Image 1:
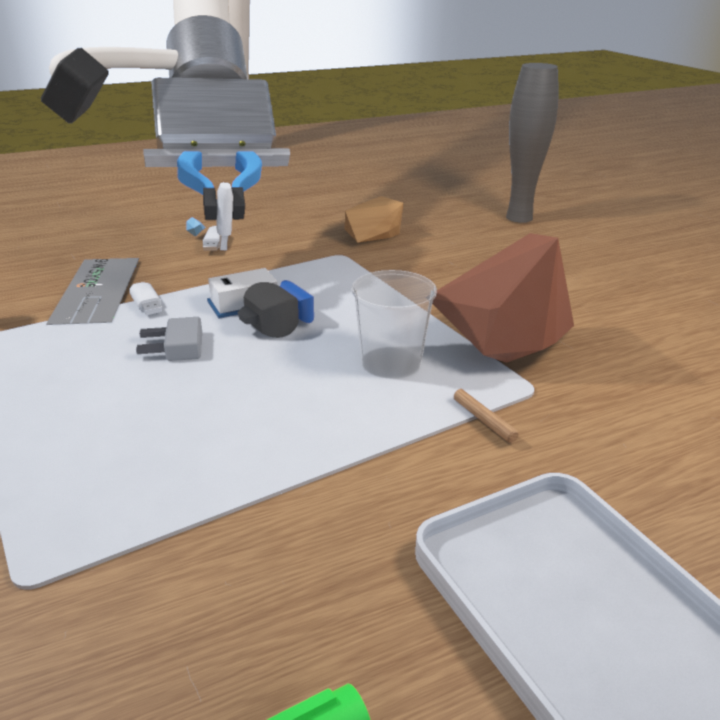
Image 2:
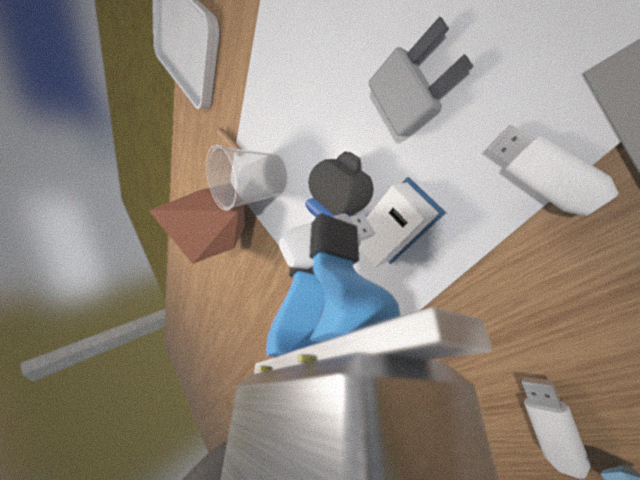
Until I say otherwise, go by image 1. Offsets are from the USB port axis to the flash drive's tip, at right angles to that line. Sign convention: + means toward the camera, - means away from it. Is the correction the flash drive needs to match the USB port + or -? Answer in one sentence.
The correction is -.
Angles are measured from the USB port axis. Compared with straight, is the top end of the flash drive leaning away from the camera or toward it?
Toward
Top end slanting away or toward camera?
toward
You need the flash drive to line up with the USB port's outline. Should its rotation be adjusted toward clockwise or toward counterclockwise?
It should be adjusted toward counterclockwise.
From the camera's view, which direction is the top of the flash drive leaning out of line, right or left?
Right
